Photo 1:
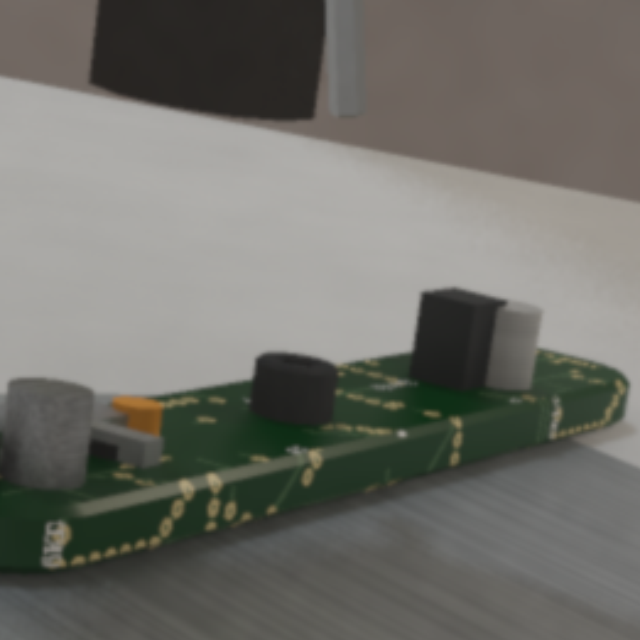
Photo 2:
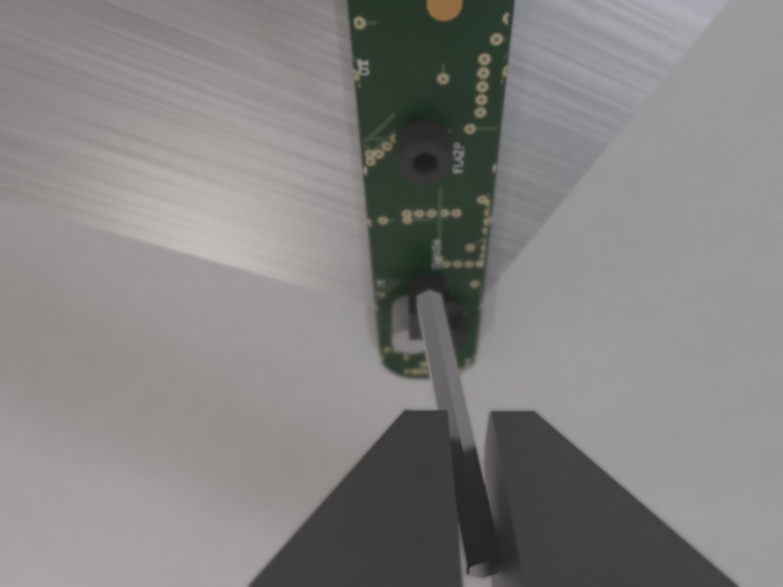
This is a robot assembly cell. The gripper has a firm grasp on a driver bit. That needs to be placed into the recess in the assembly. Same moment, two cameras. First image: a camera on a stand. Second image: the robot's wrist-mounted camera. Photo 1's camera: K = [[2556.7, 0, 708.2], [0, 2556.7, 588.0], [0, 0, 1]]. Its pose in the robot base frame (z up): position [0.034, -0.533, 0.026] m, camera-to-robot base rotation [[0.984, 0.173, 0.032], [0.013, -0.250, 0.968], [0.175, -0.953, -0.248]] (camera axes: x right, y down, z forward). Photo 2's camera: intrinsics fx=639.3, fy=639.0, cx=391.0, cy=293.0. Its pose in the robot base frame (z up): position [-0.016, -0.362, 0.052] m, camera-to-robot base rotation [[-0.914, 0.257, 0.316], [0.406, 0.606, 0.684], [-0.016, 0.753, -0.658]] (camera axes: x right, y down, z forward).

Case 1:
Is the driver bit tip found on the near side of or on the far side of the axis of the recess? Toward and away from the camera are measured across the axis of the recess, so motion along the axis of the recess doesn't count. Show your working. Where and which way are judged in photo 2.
Photo 2: tip at (428, 299), recess at (425, 164)
Photo 1: tip at (348, 114), recess at (298, 360)
Let g be the gap along the axis, d the offset away from photo 2's camera, and s the offset to the right in photo 2
s ≈ -0.1 mm
In photo 2 it looks 15.2 mm out along the axis: 0.61 g + 0.79 d = 15.2
In photo 1 it looks 21.6 mm out along the axis: 0.98 g + 0.17 d + 0.09 s = 21.6
Solving: g = 21.6 mm, d = 2.6 mm
Final answer: far side
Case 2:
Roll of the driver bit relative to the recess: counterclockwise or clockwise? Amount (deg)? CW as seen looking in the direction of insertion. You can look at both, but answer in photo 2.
1° clockwise
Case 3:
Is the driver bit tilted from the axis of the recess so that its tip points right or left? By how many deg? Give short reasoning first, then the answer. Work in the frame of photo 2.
Tip at (428, 299)
30 mm back along its center line: (479, 544)
If it were straight, that would be at (436, 569)
The difference has a component of 42.3 px right
At about 12.27 px/mm, that's 42.3 / 12.27 = 3.4 mm
Its rear end leans asin(3.4 / 30) = 7° that way, so its tip points left
Final answer: 7° left
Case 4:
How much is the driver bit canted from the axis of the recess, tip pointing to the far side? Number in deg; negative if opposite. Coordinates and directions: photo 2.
+8
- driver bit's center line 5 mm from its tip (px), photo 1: (346, 55)
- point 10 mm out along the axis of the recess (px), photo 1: (313, 247)
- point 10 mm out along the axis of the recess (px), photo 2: (426, 214)
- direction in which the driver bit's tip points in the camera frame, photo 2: [-0.09, -0.64, 0.76]
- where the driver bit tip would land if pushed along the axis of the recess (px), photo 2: (425, 180)
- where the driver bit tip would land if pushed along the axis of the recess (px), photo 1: (313, 358)
